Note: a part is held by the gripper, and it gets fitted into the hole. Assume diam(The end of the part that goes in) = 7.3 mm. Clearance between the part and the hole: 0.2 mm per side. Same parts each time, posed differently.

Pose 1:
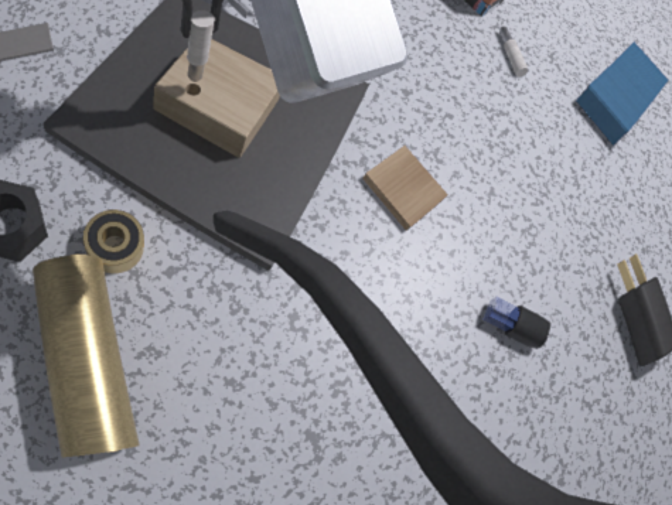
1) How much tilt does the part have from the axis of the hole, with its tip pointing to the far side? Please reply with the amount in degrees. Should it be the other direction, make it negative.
0
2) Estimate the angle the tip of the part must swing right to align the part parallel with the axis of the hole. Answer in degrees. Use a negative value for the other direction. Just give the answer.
0
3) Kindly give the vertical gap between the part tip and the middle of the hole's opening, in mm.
10

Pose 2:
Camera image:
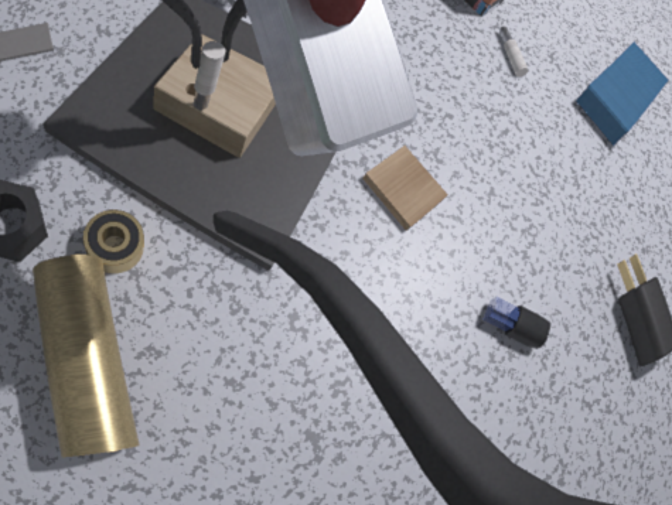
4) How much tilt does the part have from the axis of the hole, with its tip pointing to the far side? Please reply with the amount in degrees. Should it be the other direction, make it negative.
-1
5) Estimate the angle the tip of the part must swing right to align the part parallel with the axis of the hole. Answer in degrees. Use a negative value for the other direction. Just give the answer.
3
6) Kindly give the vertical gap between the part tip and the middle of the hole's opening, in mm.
2

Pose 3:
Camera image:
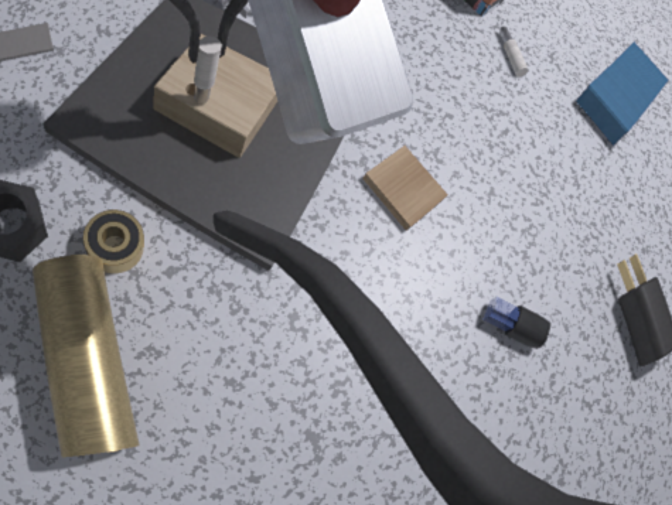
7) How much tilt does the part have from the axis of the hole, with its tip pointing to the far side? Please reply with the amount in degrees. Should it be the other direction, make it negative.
0
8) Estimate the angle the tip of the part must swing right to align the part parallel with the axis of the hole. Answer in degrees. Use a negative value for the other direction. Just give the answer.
0
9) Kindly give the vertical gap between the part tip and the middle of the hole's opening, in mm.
0

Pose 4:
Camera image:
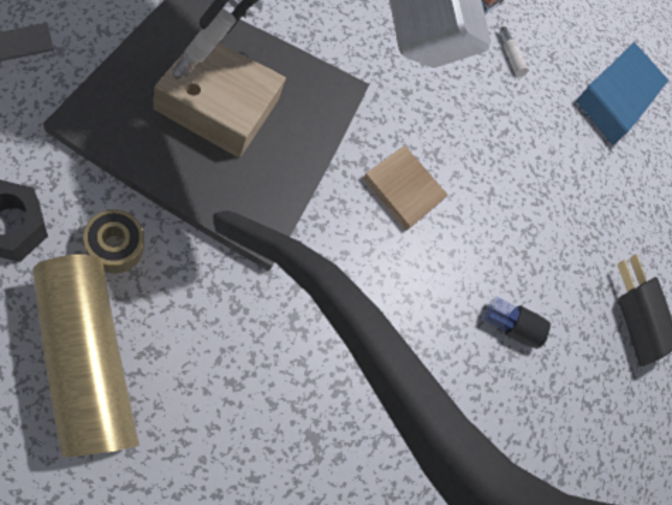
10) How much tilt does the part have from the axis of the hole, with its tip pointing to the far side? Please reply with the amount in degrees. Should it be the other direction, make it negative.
-17
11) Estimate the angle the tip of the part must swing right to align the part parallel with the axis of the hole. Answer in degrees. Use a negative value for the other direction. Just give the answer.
28
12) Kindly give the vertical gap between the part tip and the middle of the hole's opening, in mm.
8

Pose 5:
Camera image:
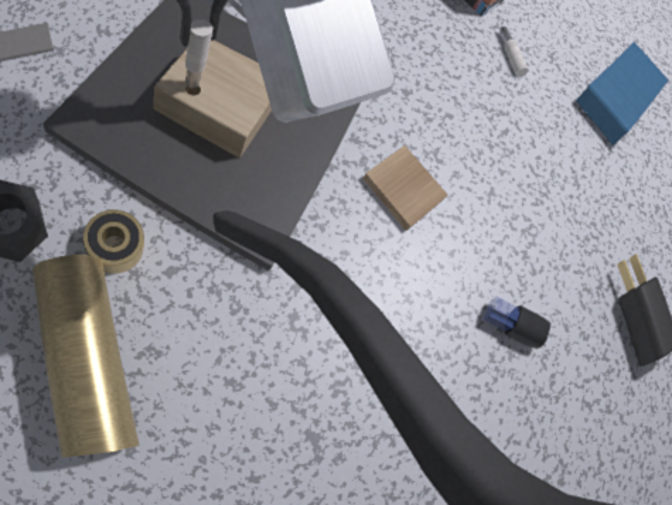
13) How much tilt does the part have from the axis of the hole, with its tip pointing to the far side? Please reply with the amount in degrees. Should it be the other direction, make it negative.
0
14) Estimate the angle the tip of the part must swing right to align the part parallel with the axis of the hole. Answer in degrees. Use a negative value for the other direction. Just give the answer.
1
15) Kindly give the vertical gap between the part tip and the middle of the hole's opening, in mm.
1

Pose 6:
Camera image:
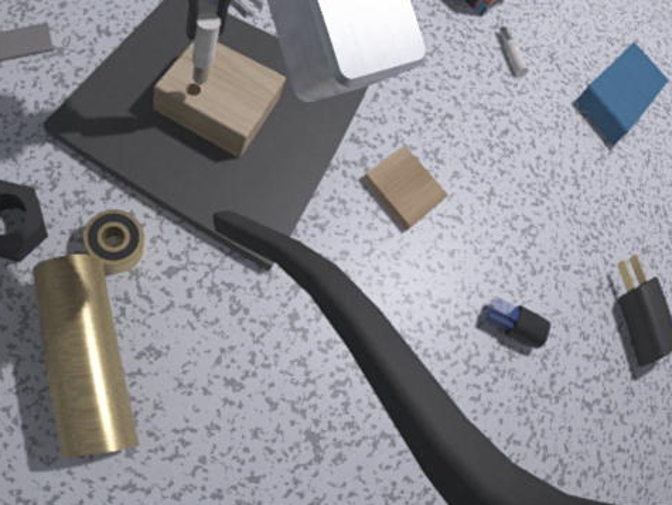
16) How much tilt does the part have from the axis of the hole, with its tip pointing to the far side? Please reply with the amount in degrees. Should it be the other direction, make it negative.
0
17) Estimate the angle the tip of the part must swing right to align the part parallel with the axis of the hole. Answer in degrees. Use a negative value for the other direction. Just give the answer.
0
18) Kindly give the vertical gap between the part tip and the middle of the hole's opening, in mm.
12

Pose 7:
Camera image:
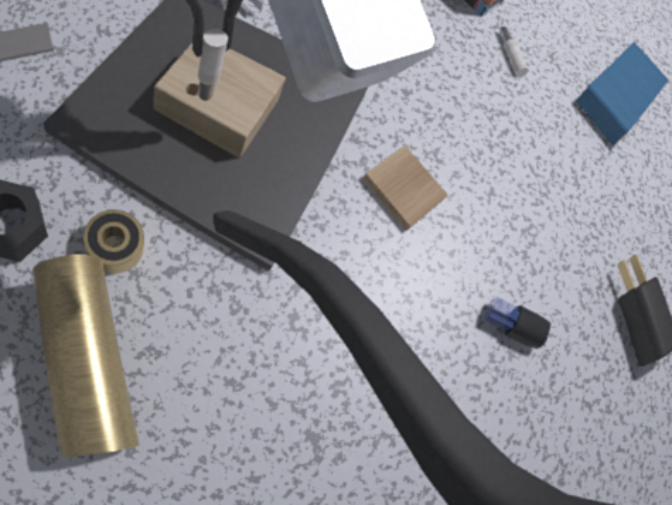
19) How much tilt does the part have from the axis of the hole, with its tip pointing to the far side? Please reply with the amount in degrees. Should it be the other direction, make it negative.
0
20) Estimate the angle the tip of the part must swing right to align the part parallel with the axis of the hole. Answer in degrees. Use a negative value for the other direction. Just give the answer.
1
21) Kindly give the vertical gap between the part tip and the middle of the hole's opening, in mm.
11
